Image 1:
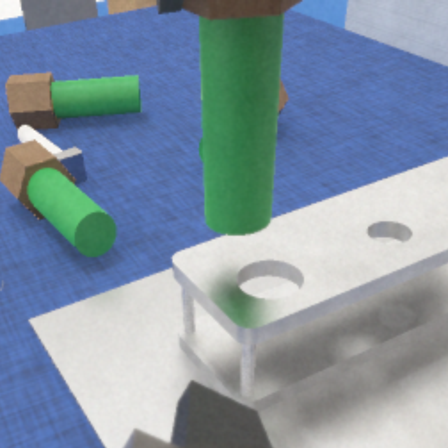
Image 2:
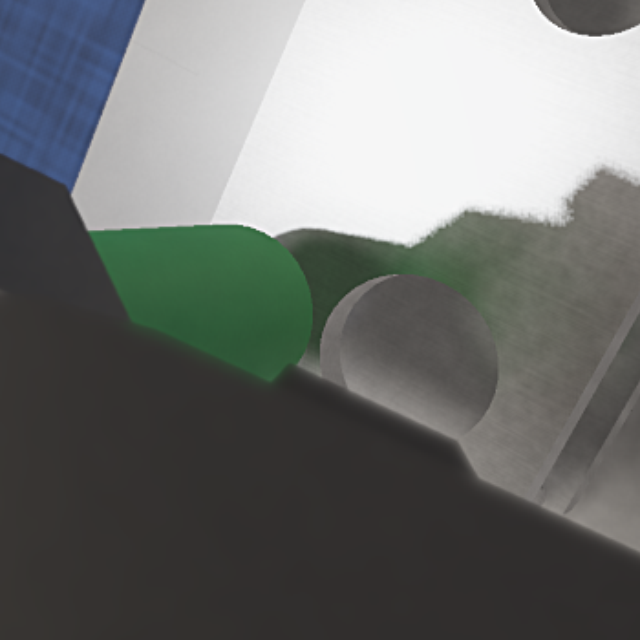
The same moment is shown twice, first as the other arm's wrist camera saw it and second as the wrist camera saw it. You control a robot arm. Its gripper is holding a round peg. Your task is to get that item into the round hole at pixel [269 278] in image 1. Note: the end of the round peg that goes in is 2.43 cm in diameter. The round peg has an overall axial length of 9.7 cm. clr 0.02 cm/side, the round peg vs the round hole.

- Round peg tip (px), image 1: (238, 218)
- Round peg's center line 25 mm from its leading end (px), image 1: (239, 147)
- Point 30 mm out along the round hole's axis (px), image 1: (275, 199)
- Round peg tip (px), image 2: (229, 310)
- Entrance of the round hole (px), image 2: (404, 362)
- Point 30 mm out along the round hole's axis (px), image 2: (311, 387)
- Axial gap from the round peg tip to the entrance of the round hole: 15.0 mm
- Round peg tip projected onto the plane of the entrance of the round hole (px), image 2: (277, 302)
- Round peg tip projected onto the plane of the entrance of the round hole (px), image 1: (237, 254)

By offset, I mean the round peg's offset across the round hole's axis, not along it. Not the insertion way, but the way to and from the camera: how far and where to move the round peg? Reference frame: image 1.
15.8 mm closer to the camera

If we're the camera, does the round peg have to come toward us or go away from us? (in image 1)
toward us

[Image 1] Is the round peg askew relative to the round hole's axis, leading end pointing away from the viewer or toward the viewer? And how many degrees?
0°

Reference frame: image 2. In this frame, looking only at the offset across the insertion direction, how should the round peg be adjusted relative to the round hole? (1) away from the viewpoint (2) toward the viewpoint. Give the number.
2
